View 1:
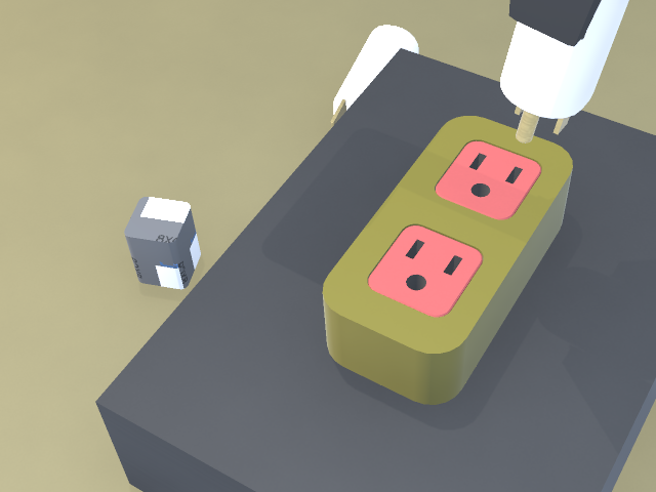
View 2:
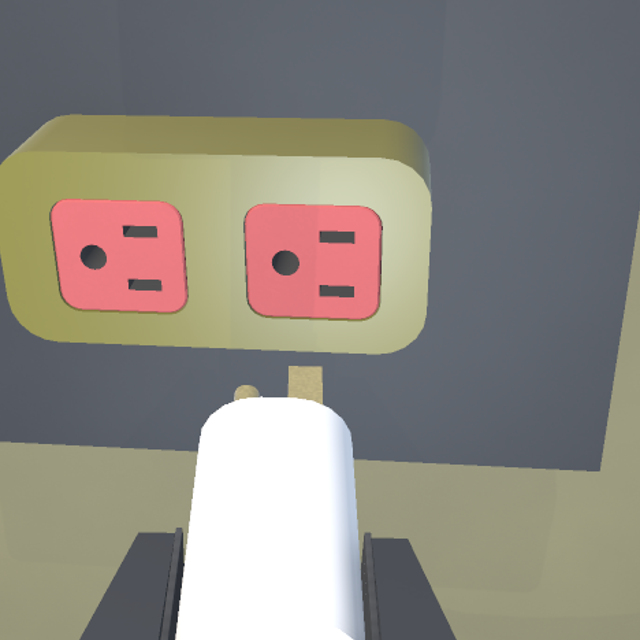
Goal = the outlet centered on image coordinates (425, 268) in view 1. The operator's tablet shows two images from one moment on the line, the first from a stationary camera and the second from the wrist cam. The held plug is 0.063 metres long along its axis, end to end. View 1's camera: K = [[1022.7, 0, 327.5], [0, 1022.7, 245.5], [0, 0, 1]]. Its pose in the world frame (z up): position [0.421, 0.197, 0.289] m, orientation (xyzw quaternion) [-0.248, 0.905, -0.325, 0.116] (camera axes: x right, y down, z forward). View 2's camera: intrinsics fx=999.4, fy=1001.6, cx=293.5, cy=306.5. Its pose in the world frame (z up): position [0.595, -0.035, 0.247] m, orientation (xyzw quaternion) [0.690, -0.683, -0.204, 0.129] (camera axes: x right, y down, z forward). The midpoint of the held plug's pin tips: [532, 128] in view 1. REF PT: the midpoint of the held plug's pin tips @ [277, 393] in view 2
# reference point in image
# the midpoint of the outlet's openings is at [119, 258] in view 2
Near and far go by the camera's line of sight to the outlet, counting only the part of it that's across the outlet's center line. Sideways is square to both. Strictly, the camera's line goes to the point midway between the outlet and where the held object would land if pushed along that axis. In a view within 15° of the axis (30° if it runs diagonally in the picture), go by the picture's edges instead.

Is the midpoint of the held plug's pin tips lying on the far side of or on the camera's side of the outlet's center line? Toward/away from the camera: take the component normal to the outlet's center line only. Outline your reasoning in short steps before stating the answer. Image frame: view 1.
View 1: tip at [532, 128], outlet at [425, 268]
View 2: tip at [277, 393], outlet at [119, 258]
Let g be the gap along the axis, d the offset away from view 1's camera, and s the offset to the right in view 1
s ≈ 26.9 mm
In view 1 it looks 41.6 mm out along the axis: 0.63 g + 0.77 d - 0.05 s = 41.6
In view 2 it looks 6.3 mm out along the axis: 0.49 g - 0.73 d + 0.49 s = 6.3
Solving: g = 31.1 mm, d = 30.3 mm
=> far side

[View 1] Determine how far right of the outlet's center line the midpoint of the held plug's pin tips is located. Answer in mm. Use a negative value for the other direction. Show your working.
Tip at [532, 128], outlet at [425, 268]
Gap along the axis ≈ 31.2 mm
Pushed straight in, it lands at [522, 201]
Its miss has a component of 89.5 px right
Scale that way ≈ 3.33 px/mm
Offset = 89.5 / 3.33 = 26.9 mm
=> 26.9

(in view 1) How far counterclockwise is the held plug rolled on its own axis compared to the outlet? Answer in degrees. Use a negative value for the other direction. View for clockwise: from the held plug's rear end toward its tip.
-3

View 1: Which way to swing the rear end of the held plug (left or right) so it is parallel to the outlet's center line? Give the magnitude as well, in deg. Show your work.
Tip at [532, 128]
20 mm back along its center line: [551, 73]
If it were straight, that would be at [540, 74]
The difference has a component of 11.0 px right
At about 3.73 px/mm, that's 11.0 / 3.73 = 2.9 mm
Its rear end leans asin(2.9 / 20) = 8° that way, so its tip points left
=> left, 8°

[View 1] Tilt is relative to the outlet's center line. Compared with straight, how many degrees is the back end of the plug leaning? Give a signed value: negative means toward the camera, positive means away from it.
+3°
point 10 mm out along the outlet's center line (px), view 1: [426, 246]
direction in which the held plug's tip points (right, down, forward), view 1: [-0.10, 0.66, 0.74]
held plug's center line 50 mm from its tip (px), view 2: [271, 601]
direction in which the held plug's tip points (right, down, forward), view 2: [0.00, -0.56, 0.83]
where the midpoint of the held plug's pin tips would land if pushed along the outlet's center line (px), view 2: [294, 318]

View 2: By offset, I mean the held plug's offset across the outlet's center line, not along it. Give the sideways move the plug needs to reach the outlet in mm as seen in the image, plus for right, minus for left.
-40.4 mm
